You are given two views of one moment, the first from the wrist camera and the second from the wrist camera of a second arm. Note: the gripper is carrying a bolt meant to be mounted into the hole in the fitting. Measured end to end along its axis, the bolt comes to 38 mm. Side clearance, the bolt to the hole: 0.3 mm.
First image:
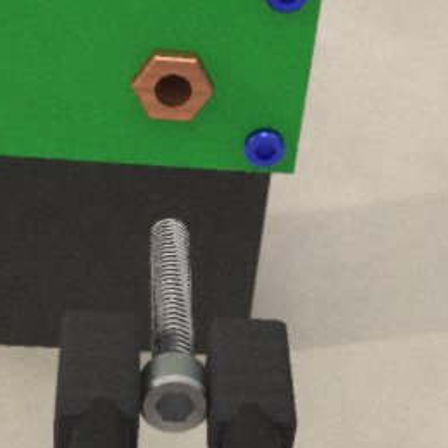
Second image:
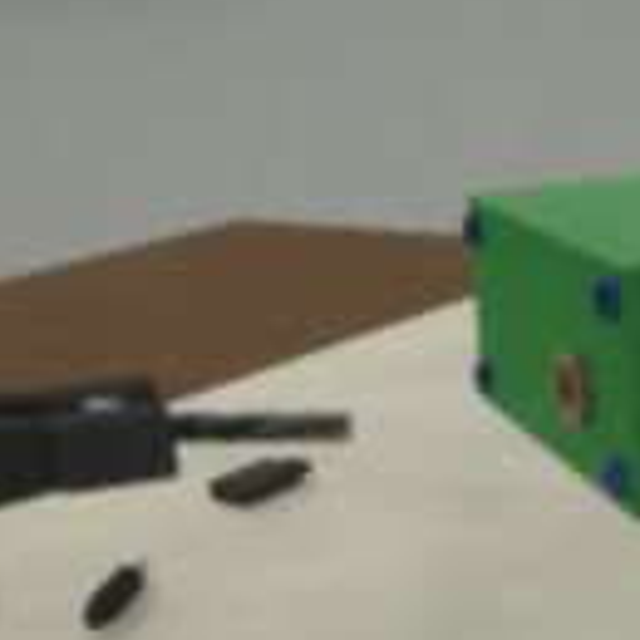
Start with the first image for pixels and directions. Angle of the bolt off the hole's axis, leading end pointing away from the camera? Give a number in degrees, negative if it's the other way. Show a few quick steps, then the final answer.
Leading end at [169, 233]
30 mm back along its center line: [173, 363]
If it were straight, that would be at [171, 393]
The difference has a component of 27.5 px toward the camera
At about 6.42 px/mm, that's 27.5 / 6.42 = 4.3 mm
Its tail end leans asin(4.3 / 30) = 8° that way, so its leading end points away from the camera
Final answer: 8

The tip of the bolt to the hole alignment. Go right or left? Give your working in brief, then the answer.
Leading end at [169, 233], hole at [173, 91]
Gap along the axis ≈ 34.2 mm
Pushed straight in, it lands at [168, 96]
Its miss has a component of 5.1 px left
Scale that way ≈ 6.67 px/mm
Offset = 5.1 / 6.67 = 0.8 mm
Final answer: Right

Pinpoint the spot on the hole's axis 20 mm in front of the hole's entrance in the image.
[174, 166]

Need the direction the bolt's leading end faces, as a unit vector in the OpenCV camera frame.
[-0.08, -0.56, 0.83]

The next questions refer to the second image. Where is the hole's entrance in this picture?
[566, 390]

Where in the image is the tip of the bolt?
[349, 427]

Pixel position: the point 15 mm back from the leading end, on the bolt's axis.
[248, 427]

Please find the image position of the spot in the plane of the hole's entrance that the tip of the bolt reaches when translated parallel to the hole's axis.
[565, 395]
